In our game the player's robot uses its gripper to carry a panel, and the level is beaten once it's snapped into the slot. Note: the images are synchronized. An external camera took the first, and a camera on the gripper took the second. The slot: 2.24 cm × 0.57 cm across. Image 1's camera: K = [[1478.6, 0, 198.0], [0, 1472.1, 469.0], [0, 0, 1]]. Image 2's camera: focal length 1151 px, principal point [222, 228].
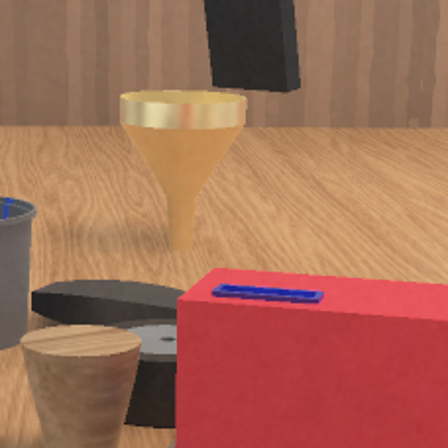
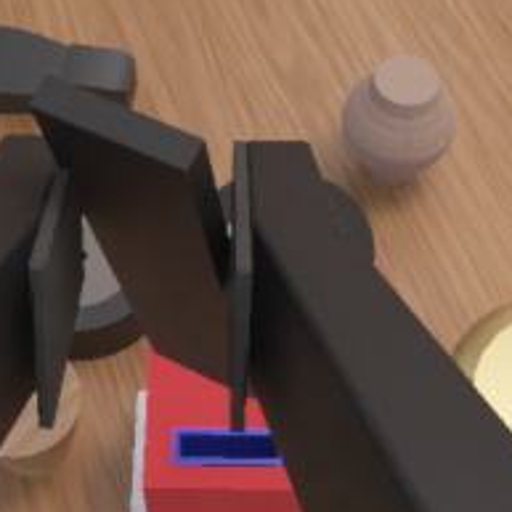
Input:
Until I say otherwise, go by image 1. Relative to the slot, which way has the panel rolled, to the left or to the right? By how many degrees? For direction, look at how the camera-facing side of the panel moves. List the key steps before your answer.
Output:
Across its leading end, its midline runs from [219, 84] to [294, 90]
Matched to the slot, that would run from [209, 90] to [303, 84]
So it's rolled about 27° to the left
Answer: 27° left
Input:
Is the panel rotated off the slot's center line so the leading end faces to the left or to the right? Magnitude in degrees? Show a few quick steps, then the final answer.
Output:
Leading end at [256, 87]
10 mm back along its center line: [251, 41]
If it were straight, that would be at [257, 40]
The difference has a component of 5.7 px to the left
At about 4.58 px/mm, that's 5.7 / 4.58 = 1.2 mm
Its back end leans asin(1.2 / 10) = 7° that way, so its leading end points to the right
Answer: 7° right
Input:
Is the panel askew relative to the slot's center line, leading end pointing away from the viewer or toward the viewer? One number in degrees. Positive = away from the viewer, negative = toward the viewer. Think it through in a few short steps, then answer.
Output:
If it were straight, the panel would be seen about 84° from end-on
It's seen about 78° from end-on
Its back end leans 84 - 78 = 6° toward the viewer, so its leading end points away from the viewer
Answer: 6
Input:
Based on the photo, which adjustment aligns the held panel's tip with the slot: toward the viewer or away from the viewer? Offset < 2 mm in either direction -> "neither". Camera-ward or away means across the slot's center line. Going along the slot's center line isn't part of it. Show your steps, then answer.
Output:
Image 1: leading end at [256, 87], slot at [268, 291]
Image 2: leading end at [208, 366], slot at [228, 446]
Let g be the gap along the axis, d the offset away from image 1's camera, and s the offset to the right in image 1
s ≈ -4.2 mm
In image 1 it looks 44.8 mm out along the axis: 0.97 g + 0.23 d = 44.8
In image 2 it looks 15.1 mm out along the axis: 0.36 g + 0.91 d + 0.18 s = 15.1
Solving: g = 46.4 mm, d = -0.9 mm
Answer: neither
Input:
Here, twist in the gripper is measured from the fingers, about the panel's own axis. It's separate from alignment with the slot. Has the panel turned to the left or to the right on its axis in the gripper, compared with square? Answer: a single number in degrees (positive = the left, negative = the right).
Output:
27
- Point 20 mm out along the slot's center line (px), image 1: [271, 205]
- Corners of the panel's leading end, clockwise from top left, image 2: [165, 332], [263, 378], [252, 400], [154, 353]
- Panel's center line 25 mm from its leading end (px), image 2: [192, 323]
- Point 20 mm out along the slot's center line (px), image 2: [228, 411]
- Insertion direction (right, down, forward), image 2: [0.00, 0.53, 0.85]
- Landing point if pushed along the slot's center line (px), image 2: [211, 454]
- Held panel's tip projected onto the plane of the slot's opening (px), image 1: [249, 291]
